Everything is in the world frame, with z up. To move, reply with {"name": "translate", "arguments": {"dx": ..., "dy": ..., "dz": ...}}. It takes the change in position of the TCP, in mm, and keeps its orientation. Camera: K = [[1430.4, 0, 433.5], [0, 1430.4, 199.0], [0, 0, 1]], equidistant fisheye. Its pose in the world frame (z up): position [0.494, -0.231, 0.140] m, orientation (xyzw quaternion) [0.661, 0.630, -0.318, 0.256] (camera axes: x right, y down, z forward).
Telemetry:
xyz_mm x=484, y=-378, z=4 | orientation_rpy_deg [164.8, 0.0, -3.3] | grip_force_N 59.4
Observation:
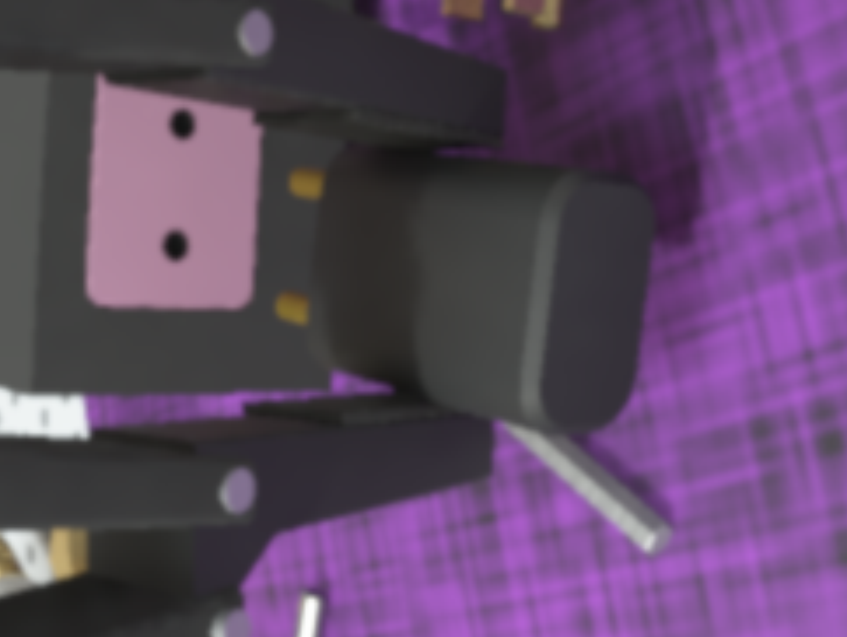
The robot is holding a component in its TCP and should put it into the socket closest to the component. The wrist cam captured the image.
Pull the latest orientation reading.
[164.8, 0.0, -3.3]
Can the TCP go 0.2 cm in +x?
{"name": "translate", "arguments": {"dx": 2, "dy": 0, "dz": 0}}
